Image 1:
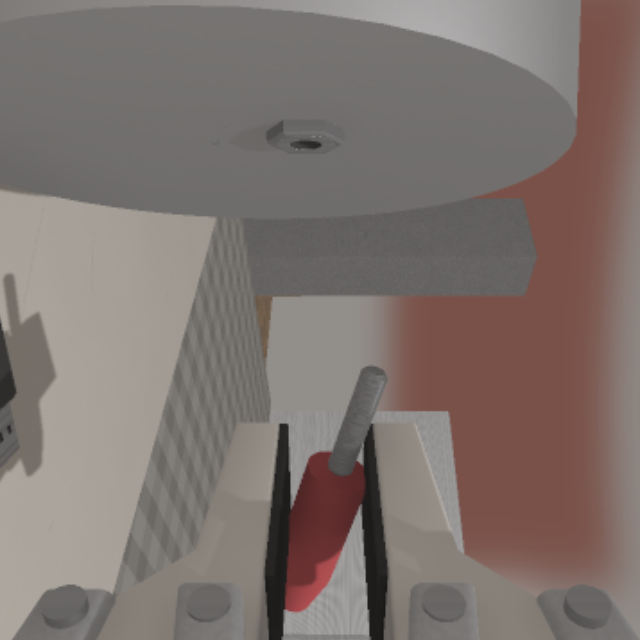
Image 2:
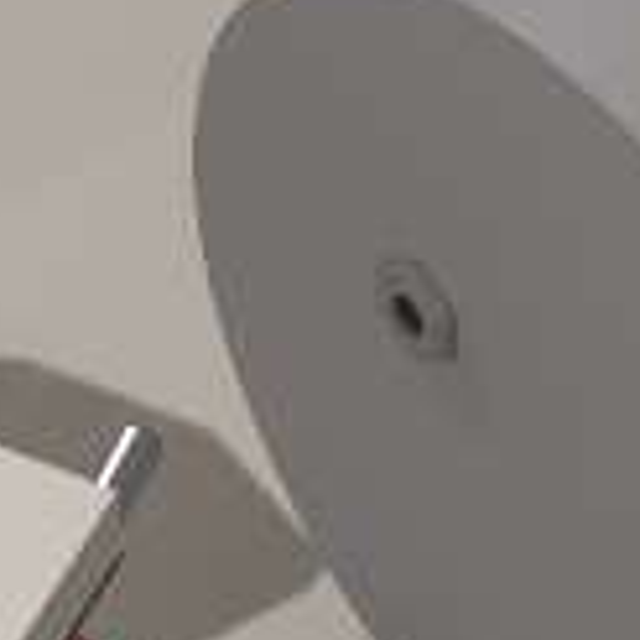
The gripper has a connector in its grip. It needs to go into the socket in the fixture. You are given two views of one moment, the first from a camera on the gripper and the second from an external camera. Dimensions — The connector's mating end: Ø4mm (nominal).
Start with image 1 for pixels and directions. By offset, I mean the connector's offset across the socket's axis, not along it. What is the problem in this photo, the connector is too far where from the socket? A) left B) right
B
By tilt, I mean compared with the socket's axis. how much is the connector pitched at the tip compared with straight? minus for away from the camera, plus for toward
+23°
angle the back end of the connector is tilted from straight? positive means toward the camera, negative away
-23°
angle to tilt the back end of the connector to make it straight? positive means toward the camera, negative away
+23°
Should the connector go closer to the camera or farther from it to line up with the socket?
Closer
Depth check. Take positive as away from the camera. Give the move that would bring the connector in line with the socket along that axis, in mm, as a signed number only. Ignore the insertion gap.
-4.1
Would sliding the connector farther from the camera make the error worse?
Yes
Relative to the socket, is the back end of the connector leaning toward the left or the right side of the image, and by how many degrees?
Toward the left side, 17 degrees
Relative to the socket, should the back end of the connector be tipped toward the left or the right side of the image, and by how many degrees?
Toward the right side, 17 degrees
